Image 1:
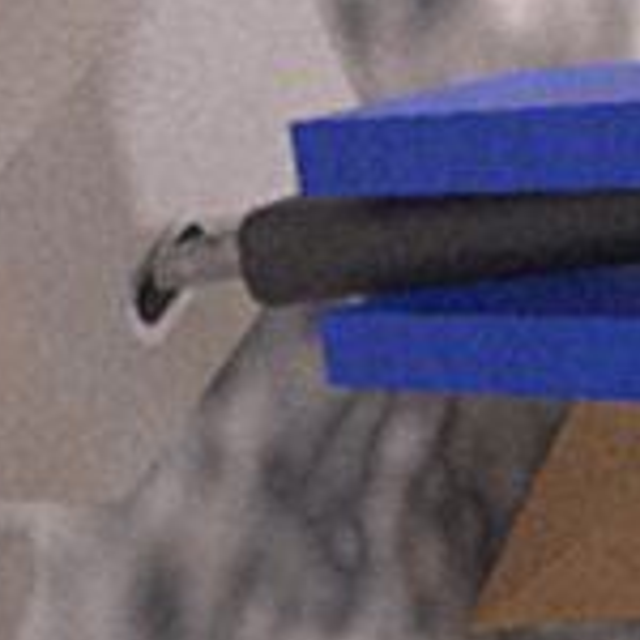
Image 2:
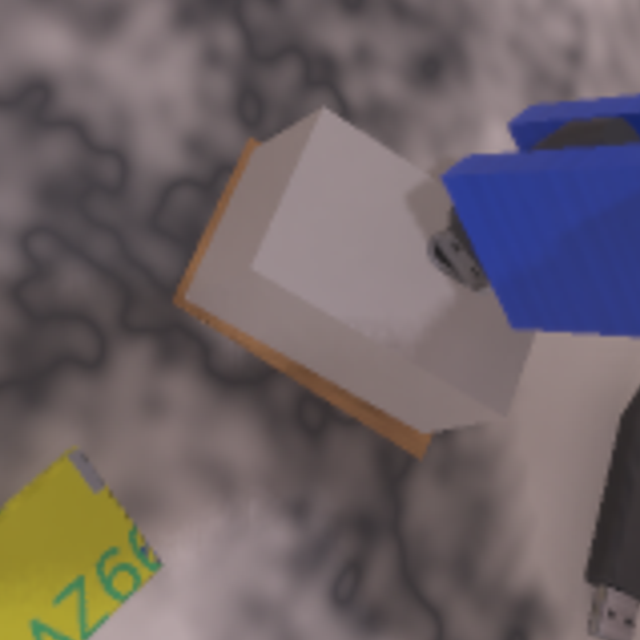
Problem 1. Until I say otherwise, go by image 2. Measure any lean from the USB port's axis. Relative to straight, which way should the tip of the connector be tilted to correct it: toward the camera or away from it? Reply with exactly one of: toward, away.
toward

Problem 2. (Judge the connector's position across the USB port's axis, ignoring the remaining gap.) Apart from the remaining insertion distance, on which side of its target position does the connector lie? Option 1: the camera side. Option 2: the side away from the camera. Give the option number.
1

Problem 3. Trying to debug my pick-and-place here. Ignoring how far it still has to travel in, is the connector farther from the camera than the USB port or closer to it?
Closer

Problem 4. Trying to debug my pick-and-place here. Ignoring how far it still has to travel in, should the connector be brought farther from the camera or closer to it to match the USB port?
Farther

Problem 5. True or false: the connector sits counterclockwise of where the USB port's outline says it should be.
False.

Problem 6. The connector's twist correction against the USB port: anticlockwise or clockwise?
The twist correction is anticlockwise.

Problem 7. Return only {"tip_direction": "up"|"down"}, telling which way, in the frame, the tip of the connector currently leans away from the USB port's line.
{"tip_direction": "down"}

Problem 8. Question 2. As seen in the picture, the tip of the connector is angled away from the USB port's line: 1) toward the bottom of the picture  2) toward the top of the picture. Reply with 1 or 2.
1
